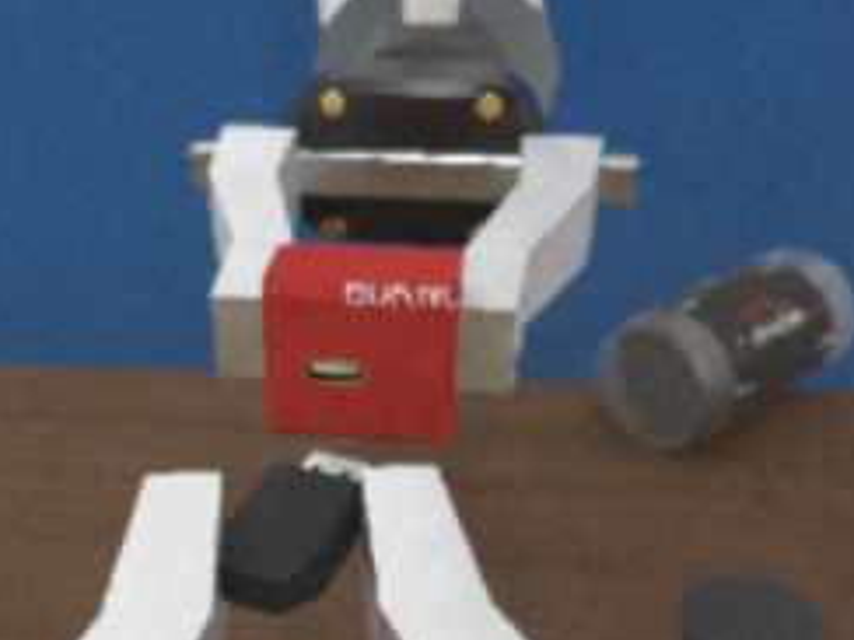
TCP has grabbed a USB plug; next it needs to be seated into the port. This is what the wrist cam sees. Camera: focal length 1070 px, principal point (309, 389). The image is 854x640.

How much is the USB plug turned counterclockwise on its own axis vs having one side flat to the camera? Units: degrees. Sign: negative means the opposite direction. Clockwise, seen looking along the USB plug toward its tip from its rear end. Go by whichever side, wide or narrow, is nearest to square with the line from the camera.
29.1

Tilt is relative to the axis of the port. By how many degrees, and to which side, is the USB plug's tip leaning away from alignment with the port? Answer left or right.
13.0 degrees, right

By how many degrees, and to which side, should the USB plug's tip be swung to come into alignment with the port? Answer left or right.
13.0 degrees, left

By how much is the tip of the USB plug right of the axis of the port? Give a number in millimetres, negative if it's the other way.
4.3

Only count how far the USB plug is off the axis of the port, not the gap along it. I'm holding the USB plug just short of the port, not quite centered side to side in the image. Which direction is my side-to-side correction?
Leftward.

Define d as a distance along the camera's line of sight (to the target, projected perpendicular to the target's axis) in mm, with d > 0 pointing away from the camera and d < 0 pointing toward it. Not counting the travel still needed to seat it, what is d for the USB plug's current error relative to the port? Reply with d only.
-4.8

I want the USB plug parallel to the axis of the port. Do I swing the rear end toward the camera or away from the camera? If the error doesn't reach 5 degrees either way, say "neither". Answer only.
neither

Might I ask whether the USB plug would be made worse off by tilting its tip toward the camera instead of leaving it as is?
Yes

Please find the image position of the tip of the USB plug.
(340, 465)

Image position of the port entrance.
(334, 372)

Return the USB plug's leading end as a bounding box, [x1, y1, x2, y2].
[310, 452, 371, 478]

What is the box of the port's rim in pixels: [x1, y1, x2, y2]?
[306, 362, 362, 382]

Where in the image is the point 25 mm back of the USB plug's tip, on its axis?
(254, 587)

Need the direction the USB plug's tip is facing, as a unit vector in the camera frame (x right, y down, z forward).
[0.39, -0.46, 0.80]

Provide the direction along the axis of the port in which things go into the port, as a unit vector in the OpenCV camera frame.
[0.16, -0.48, 0.86]

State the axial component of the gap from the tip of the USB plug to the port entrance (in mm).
30.8 mm

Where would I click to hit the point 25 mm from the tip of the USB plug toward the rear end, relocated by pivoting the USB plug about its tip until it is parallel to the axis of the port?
(307, 595)

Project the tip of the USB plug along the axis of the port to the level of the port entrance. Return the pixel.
(369, 353)
